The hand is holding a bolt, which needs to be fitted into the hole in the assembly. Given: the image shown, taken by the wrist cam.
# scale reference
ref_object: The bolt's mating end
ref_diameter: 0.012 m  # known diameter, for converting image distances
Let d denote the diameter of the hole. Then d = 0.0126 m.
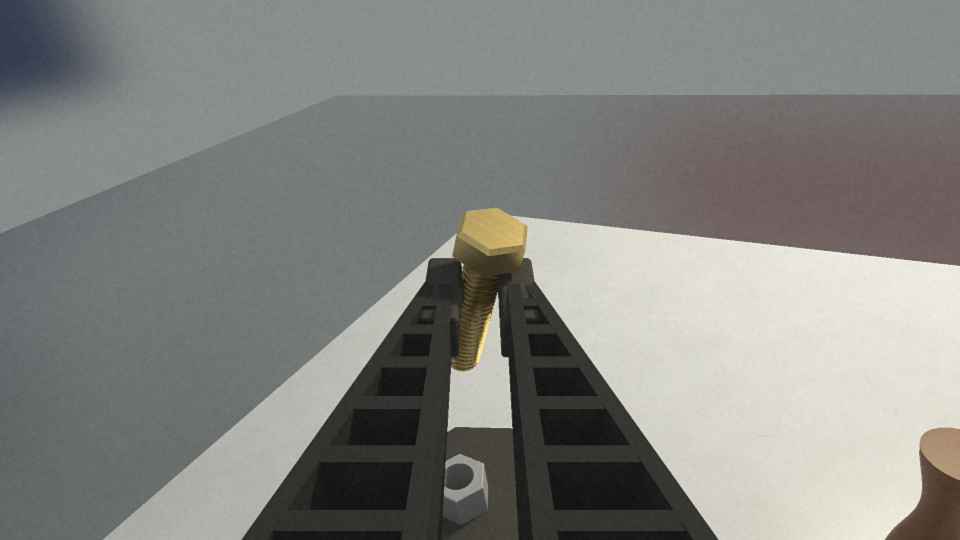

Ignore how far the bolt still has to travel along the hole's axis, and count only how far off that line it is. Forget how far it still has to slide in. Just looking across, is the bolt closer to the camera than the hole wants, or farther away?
closer
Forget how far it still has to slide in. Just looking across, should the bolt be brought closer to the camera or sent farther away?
farther away
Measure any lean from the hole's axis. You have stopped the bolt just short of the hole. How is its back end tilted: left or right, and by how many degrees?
Right, 15°
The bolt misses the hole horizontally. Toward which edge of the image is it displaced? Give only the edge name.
right
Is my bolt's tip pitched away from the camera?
Yes.
